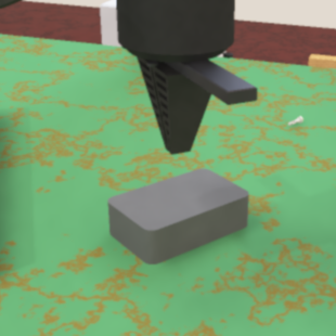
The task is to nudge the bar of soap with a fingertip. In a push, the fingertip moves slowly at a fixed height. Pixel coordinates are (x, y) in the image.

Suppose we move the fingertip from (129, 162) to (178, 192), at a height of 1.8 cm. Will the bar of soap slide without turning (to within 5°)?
No.
